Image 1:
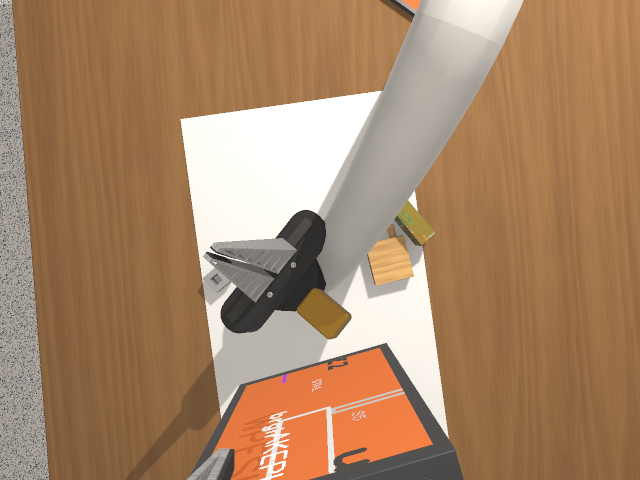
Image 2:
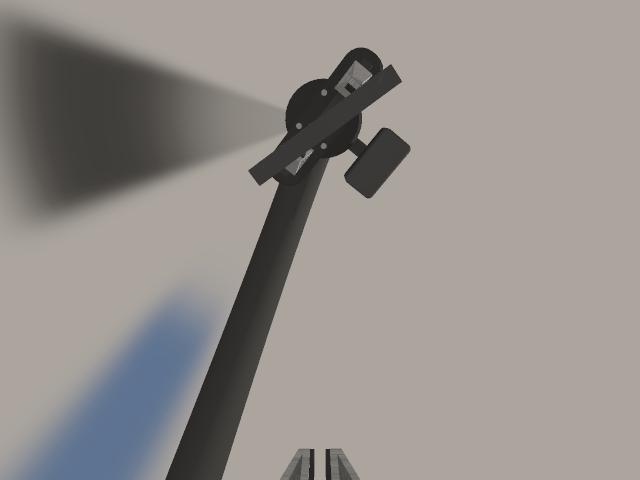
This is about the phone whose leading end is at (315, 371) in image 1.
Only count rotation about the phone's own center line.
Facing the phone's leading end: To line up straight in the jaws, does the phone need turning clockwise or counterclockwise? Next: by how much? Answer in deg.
15.9 degrees counterclockwise
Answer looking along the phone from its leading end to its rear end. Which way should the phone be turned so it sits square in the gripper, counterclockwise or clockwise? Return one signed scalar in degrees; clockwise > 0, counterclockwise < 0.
-15.9
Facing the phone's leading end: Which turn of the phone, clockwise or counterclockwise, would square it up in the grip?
Counterclockwise
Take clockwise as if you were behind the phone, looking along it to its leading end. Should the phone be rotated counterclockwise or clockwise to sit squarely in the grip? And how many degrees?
15.9 degrees clockwise
